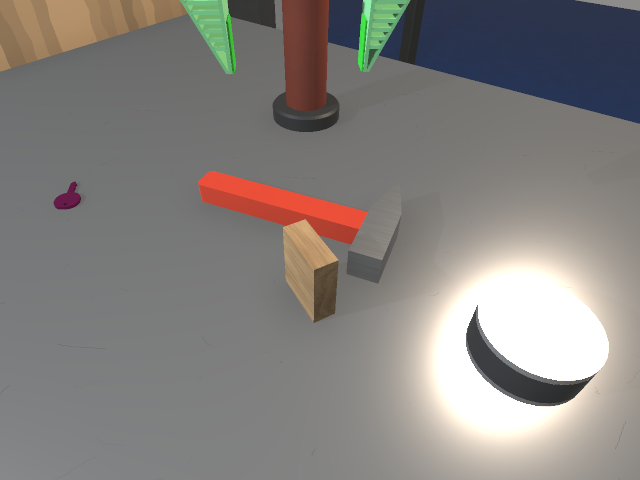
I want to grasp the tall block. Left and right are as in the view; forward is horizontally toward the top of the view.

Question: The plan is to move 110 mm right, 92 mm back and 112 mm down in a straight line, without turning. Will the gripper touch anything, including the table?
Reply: No
